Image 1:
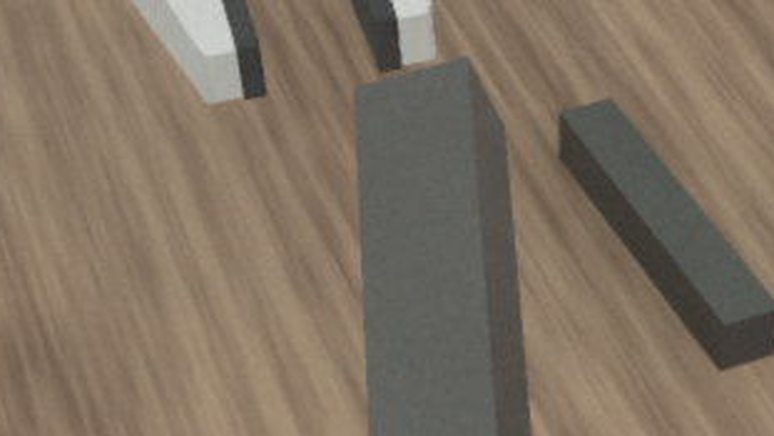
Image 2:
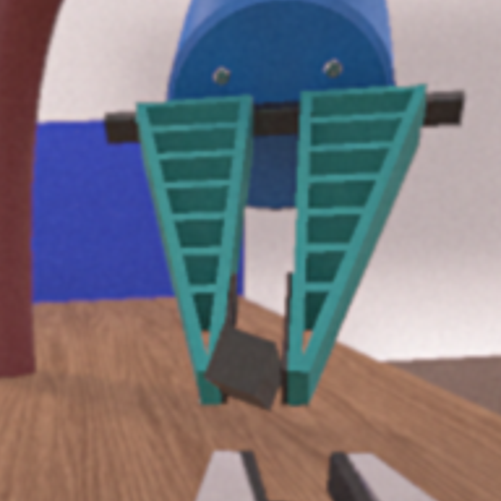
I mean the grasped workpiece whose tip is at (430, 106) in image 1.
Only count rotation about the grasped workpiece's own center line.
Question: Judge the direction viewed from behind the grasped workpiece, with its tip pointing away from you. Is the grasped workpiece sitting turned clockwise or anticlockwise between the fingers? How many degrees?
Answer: anticlockwise, 19°
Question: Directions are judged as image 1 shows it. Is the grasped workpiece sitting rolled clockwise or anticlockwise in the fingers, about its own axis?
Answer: anticlockwise
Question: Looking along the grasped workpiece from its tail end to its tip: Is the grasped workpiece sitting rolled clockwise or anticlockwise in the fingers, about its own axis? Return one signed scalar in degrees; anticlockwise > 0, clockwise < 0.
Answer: 19
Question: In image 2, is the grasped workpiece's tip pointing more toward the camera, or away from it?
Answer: toward
